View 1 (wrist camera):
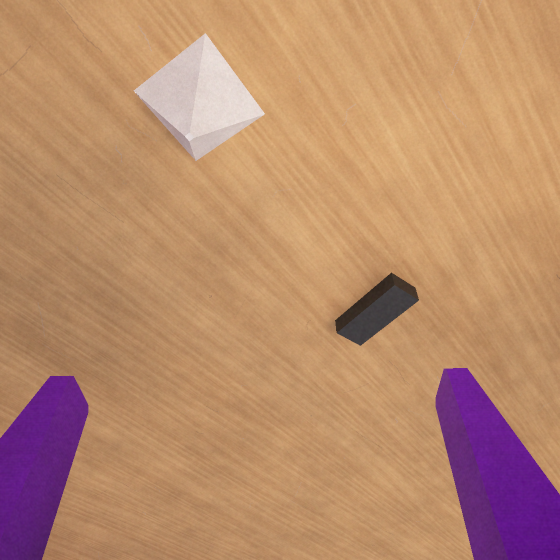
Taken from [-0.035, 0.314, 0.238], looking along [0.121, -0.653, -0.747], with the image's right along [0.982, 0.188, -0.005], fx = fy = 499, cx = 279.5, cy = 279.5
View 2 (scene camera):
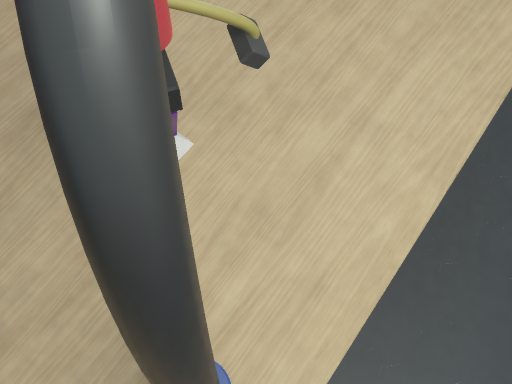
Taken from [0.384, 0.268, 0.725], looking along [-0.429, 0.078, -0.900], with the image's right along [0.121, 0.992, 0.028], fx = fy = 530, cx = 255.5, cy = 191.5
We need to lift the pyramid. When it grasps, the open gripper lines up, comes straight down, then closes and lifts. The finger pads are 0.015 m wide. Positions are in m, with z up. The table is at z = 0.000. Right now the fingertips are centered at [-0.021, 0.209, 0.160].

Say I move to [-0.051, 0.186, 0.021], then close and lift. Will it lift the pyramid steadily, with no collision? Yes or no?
No

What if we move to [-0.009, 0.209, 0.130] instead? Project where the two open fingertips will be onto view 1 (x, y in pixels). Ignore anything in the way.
[151, 314] and [454, 307]
